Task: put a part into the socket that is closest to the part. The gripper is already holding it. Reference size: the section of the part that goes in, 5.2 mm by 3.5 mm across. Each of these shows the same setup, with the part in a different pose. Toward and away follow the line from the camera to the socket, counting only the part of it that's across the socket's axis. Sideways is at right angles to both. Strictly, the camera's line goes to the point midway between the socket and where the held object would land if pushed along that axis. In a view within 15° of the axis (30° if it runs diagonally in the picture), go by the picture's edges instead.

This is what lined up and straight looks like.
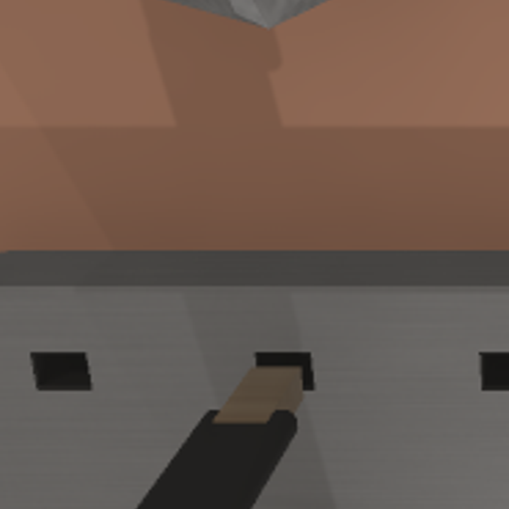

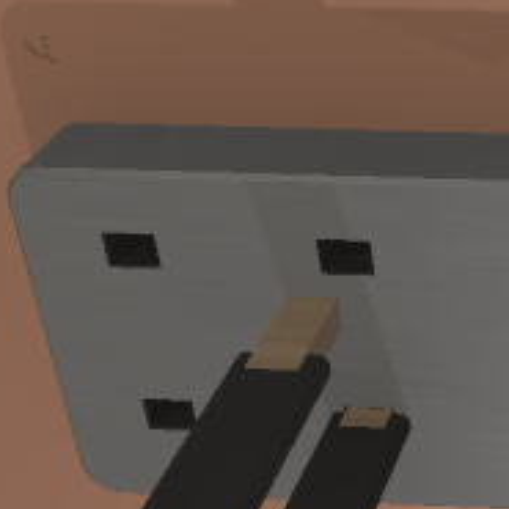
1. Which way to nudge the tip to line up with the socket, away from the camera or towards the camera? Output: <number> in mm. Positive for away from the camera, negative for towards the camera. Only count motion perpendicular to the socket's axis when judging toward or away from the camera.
0.0

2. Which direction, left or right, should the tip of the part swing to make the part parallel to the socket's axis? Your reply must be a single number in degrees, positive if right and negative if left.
0

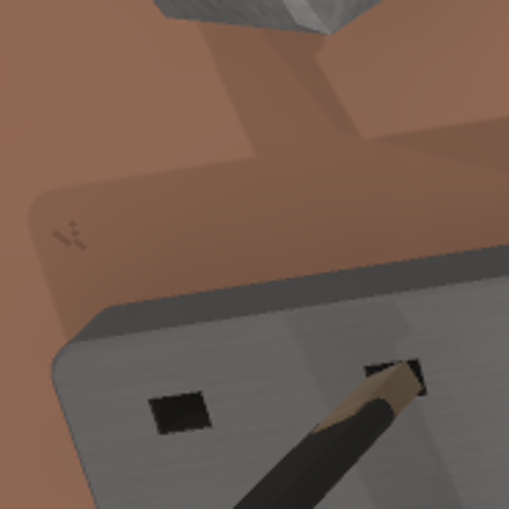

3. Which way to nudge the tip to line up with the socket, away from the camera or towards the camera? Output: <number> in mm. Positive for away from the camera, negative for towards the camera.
+1.5

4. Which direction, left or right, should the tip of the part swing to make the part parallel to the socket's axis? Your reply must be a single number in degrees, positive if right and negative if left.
-9

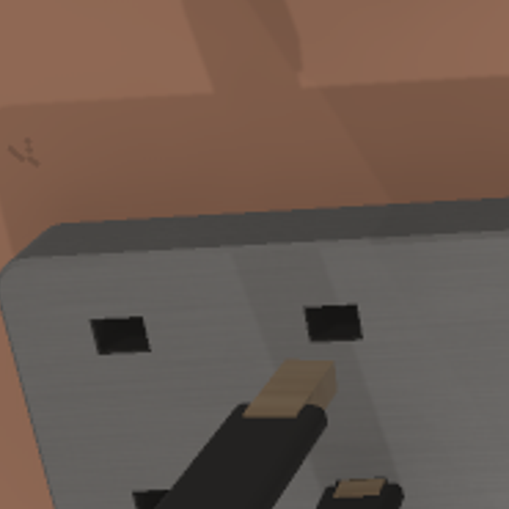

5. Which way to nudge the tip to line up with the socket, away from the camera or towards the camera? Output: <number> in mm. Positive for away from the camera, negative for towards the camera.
-0.9

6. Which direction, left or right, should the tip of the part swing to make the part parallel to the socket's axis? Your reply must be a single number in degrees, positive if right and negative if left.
-3

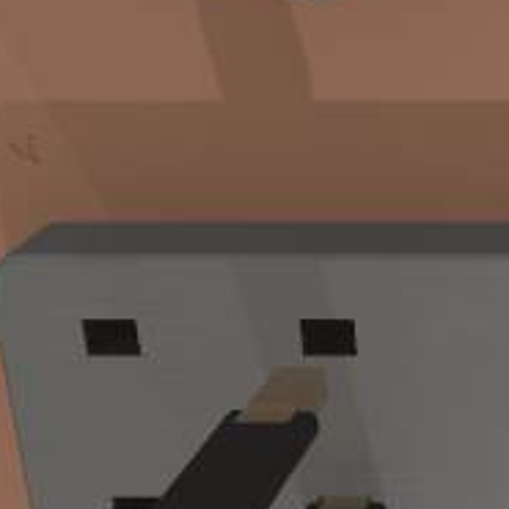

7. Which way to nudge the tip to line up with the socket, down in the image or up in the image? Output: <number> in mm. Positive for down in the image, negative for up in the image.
-1.4

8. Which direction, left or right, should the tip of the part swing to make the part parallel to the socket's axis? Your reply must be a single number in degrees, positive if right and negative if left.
-2

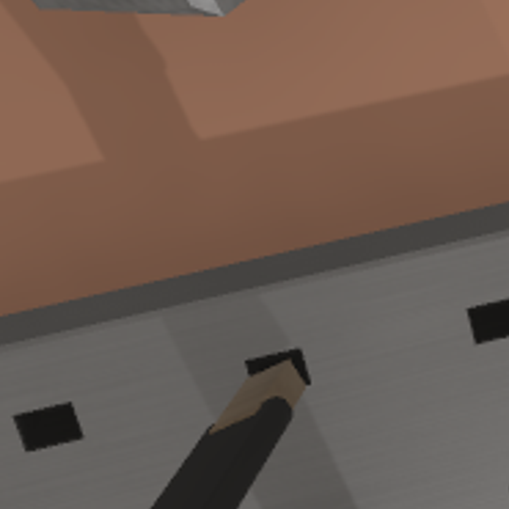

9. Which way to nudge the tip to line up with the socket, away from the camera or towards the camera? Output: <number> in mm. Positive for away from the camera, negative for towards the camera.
-0.1

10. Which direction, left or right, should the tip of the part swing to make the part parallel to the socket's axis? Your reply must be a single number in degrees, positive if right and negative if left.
-14

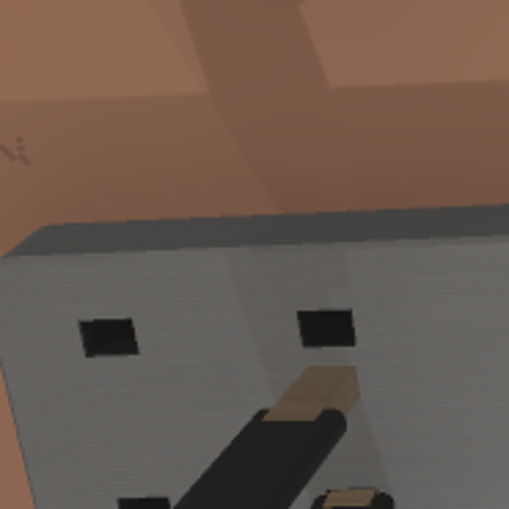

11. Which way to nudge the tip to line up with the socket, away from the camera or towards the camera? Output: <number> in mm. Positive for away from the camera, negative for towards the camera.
-1.1

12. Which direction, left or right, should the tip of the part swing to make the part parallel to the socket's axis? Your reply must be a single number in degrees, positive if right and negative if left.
-4

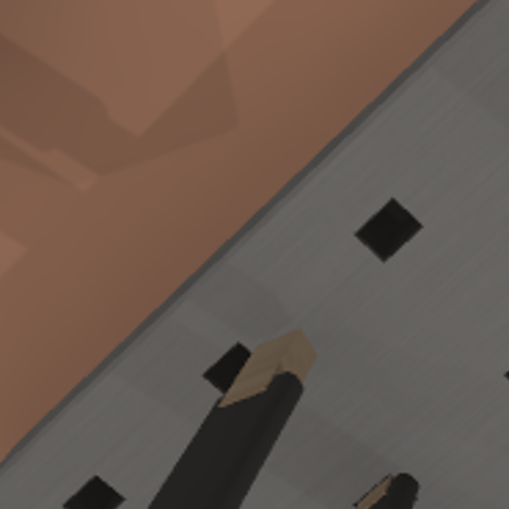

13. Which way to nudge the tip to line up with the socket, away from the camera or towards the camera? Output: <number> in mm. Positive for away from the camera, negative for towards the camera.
+7.0

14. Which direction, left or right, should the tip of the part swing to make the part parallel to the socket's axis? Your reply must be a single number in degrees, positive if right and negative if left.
-1
